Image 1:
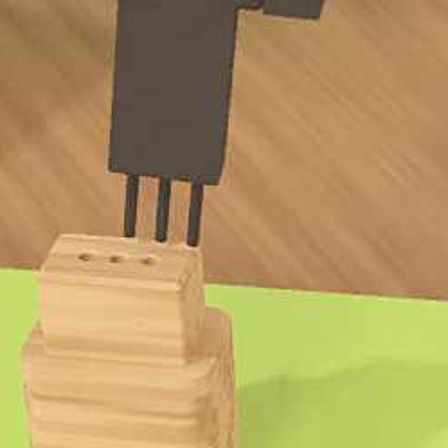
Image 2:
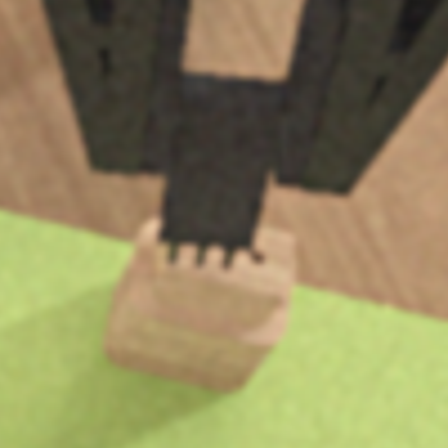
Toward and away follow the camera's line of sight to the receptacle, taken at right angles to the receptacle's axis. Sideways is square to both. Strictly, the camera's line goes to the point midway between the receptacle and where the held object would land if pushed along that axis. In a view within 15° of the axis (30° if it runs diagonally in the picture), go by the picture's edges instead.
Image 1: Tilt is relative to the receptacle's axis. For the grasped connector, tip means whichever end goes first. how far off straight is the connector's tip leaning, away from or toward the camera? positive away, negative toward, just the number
+3.4°

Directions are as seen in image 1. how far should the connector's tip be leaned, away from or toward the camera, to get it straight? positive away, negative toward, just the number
-3.4°

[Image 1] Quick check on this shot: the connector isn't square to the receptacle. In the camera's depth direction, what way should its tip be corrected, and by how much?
Toward the camera, 3.4°

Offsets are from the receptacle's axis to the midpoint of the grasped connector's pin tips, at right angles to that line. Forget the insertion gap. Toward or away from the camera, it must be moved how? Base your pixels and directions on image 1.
Toward the camera

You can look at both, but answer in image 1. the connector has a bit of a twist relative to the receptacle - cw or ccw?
ccw

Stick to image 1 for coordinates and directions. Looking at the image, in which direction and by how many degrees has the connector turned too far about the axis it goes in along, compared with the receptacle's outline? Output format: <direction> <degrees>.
counterclockwise 5.7

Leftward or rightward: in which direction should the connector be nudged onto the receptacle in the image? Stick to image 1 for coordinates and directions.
Leftward

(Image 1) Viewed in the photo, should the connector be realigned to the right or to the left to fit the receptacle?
Left

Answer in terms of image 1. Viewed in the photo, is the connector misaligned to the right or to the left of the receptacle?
Right

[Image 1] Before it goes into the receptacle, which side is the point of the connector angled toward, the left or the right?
It's angled toward the left.
